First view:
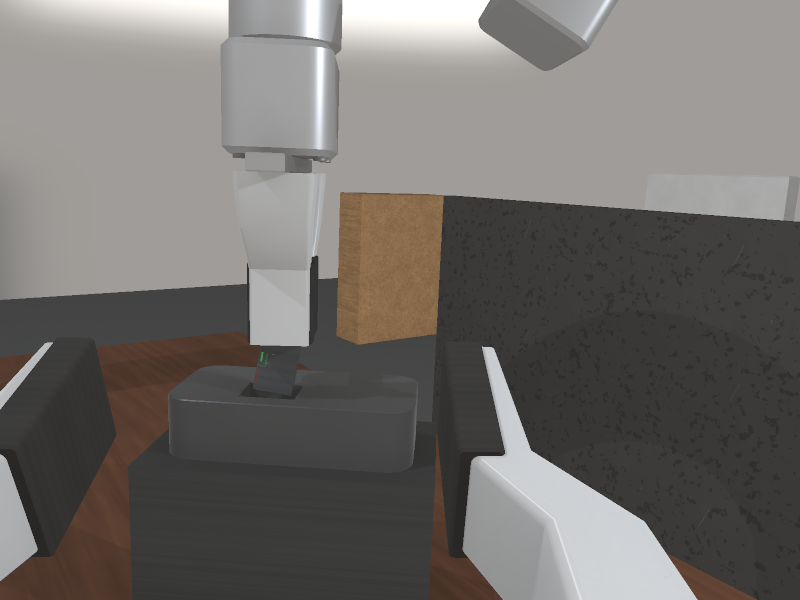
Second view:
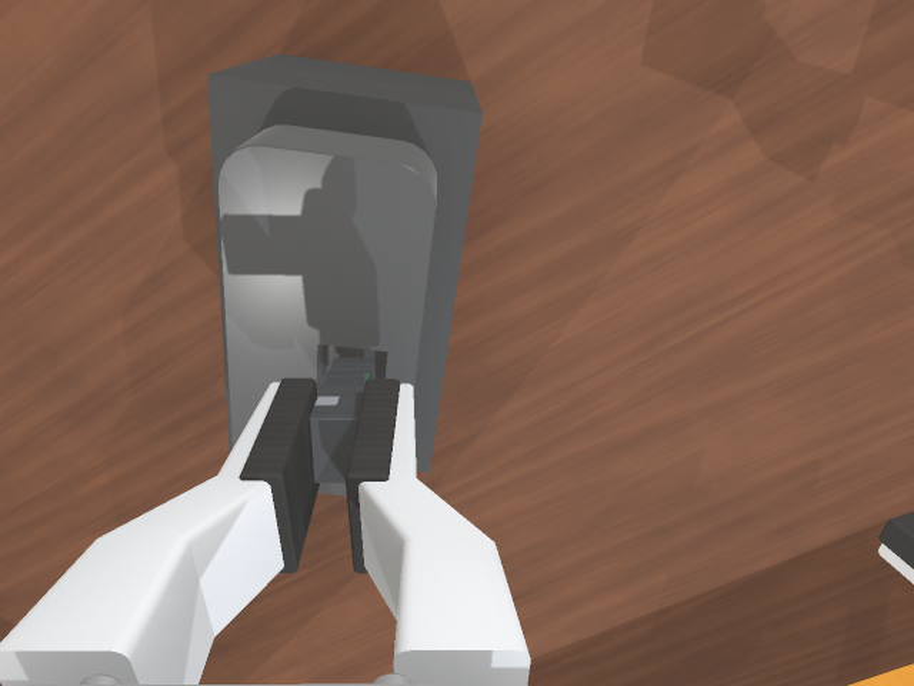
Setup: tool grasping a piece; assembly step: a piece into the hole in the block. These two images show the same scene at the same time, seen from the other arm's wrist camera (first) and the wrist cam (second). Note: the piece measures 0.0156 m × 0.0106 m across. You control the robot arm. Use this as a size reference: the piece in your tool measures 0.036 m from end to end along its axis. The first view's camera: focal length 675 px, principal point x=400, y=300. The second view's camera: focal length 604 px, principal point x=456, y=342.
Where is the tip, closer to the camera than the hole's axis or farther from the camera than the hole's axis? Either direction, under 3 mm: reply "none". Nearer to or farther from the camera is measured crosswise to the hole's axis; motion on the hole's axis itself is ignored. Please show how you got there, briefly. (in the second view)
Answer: The second view: tip at x=355, y=385, hole at x=350, y=385
The first view: tip at x=273, y=388, hole at x=271, y=390
Let g be the gap along the axis, d the offset away from the second view's camera, and s the offset to the right in the second view
s ≈ 1.4 mm
In the second view it looks -0.3 mm out along the axis: 0.56 g + 0.83 d - 0.01 s = -0.3
In the first view it looks 0.9 mm out along the axis: 0.95 g + 0.12 d - 0.29 s = 0.9
Solving: g = 1.6 mm, d = -1.4 mm
Final answer: none
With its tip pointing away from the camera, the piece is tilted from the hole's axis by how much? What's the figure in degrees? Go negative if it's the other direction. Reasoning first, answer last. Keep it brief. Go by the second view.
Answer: Tip at x=355, y=385
30 mm back along its center line: x=340, y=439
If it were straight, that would be at x=338, y=458
The difference has a component of 17.6 px closer to the camera
At about 3.51 px/mm, that's 17.6 / 3.51 = 5.0 mm
Its rear end leans asin(5.0 / 30) = 10° that way, so its tip points farther from the camera
Final answer: 10
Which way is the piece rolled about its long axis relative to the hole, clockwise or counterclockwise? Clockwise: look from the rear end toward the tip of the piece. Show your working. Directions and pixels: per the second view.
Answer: Across its tip, its midline runs from x=335, y=385 to x=375, y=385
Matched to the hole, that would run from x=335, y=383 to x=375, y=387
So it's rolled about 6° counterclockwise
Final answer: counterclockwise
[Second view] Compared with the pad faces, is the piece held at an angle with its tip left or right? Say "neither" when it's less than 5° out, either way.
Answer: neither
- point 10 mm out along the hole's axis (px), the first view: x=271, y=367
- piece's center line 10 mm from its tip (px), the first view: x=277, y=366
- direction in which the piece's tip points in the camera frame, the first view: [-0.21, 0.96, 0.19]
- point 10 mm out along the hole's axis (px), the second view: x=345, y=406
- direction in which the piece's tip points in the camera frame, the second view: [-0.04, -0.33, 0.94]
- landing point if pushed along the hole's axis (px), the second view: x=356, y=382
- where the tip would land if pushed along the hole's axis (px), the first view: x=273, y=392
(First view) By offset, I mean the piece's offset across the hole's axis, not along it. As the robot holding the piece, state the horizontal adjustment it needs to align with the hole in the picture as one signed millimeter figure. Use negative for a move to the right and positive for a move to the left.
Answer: +0.8 mm
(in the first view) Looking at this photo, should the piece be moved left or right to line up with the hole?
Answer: It should be moved left.
